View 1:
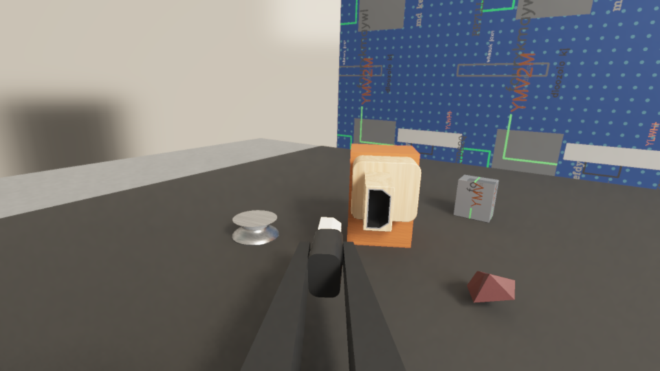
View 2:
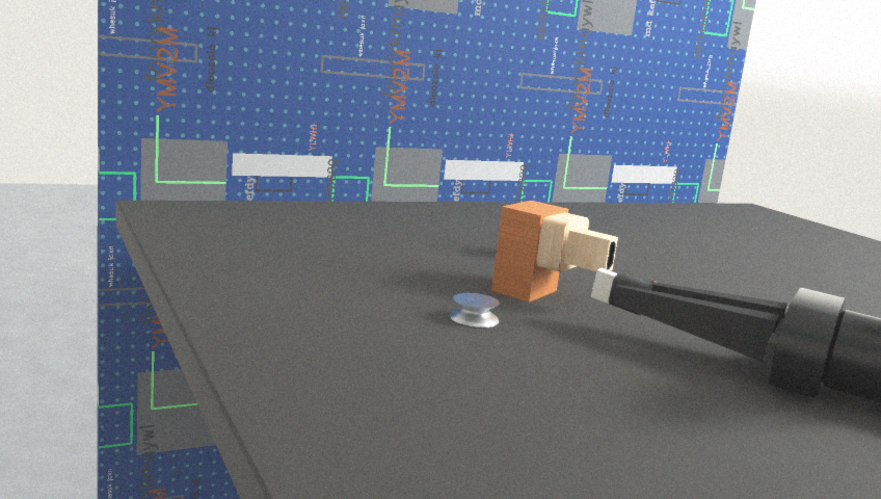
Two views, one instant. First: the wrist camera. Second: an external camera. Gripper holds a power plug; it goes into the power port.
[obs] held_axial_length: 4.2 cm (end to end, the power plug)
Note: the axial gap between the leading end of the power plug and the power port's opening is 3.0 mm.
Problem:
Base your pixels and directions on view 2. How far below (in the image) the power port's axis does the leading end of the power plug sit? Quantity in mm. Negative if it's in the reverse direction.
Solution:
23.6

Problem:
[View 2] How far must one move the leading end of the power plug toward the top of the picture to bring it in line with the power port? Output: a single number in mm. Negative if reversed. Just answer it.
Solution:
23.6

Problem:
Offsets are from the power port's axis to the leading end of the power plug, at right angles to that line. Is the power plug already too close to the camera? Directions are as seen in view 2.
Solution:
Yes

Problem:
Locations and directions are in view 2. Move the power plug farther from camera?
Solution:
Yes
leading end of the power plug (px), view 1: (331, 234)
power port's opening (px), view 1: (378, 209)
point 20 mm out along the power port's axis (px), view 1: (380, 222)
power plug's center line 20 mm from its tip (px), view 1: (328, 252)
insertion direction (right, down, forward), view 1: [0.08, -0.28, 0.96]
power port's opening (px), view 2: (611, 255)
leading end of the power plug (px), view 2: (597, 281)
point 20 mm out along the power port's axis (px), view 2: (634, 261)
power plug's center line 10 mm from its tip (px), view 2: (608, 286)
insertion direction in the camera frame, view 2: [-0.81, -0.23, 0.54]
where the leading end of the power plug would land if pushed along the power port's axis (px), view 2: (593, 281)
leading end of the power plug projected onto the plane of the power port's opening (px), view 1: (331, 232)

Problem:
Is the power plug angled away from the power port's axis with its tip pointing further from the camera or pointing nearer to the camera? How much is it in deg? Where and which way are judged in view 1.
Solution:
nearer, 4 deg

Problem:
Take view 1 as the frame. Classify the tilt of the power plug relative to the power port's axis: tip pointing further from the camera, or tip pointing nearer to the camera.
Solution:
nearer
